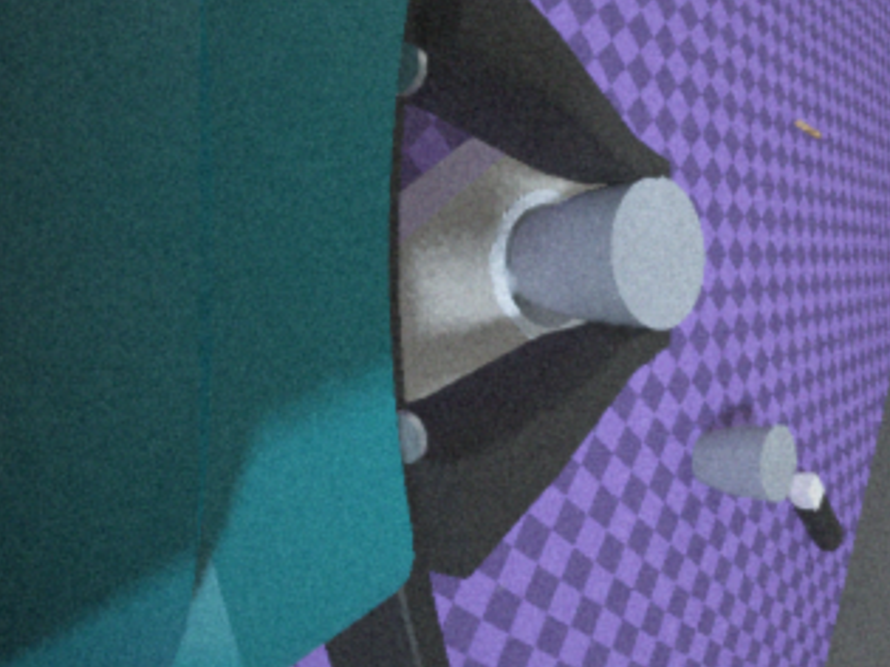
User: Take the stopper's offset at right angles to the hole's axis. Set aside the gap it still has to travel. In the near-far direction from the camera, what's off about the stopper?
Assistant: It's too near the camera.

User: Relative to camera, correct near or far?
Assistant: Far

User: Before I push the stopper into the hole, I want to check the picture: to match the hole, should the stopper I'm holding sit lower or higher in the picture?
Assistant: lower

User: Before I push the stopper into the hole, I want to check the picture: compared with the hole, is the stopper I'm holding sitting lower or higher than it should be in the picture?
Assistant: higher

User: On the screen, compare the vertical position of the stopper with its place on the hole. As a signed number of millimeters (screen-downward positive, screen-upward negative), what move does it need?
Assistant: +1.5 mm
